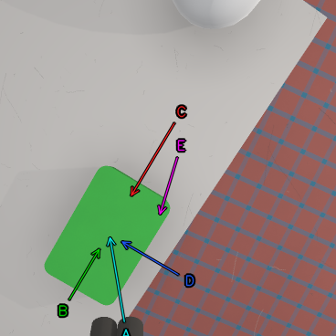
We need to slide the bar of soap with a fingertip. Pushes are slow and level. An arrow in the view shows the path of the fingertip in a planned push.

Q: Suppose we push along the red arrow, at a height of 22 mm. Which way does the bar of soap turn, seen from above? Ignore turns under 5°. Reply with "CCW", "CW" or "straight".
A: straight
